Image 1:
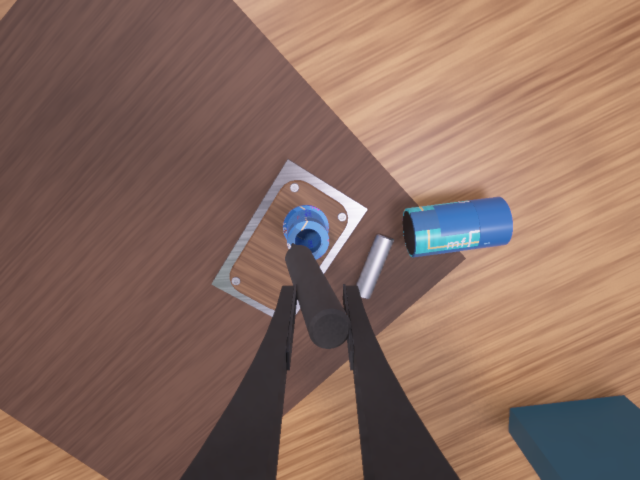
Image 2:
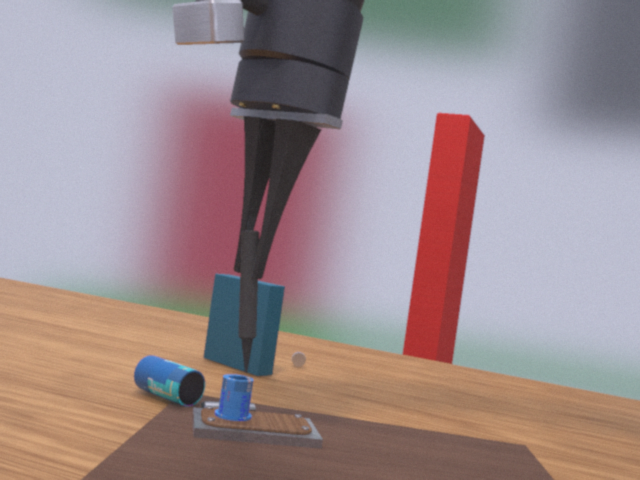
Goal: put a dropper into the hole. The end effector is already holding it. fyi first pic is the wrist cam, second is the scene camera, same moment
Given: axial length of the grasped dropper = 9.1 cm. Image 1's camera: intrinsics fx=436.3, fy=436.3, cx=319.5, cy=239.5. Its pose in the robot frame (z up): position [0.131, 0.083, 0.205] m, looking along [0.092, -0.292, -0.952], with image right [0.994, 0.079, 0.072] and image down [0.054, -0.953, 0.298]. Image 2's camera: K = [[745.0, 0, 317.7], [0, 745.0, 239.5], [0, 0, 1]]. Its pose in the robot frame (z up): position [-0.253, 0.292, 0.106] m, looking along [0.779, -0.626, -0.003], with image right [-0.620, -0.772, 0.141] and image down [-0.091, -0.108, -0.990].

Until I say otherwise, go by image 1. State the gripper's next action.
Swing the dropper's rear end 6° left and 3° farther from the camera, pivoting on its leading end. Move the dropper 7.2 mm right. Then guide it straight in.
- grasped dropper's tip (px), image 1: [292, 244]
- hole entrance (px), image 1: [308, 241]
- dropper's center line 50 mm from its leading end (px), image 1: [308, 279]
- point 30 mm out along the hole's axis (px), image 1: [311, 263]
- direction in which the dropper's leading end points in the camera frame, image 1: [-0.17, -0.24, 0.96]
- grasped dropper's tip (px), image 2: [246, 372]
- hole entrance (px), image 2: [238, 377]
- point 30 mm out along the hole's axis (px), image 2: [244, 331]
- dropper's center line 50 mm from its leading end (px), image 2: [248, 294]
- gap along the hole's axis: 5.1 mm
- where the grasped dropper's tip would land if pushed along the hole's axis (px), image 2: [244, 380]
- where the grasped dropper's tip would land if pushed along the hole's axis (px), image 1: [292, 241]
